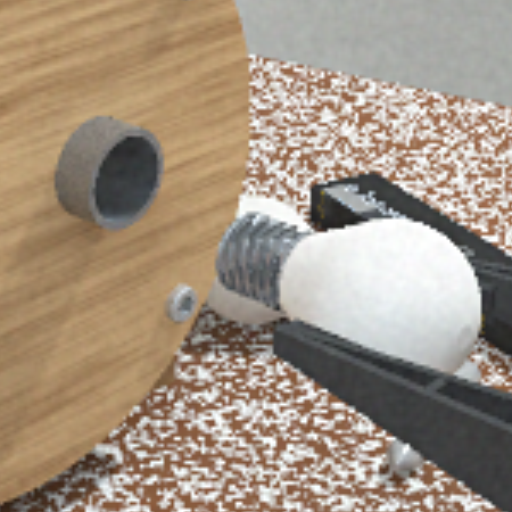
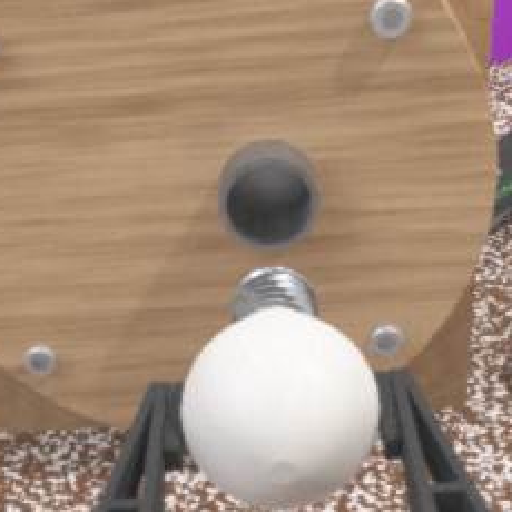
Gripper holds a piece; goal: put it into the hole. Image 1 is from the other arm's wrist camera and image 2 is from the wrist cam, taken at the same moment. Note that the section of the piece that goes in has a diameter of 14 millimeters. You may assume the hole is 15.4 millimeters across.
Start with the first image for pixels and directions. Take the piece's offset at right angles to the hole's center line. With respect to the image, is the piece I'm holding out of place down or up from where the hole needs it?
down

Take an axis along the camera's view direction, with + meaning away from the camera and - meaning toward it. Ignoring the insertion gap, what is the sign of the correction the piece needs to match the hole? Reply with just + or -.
-
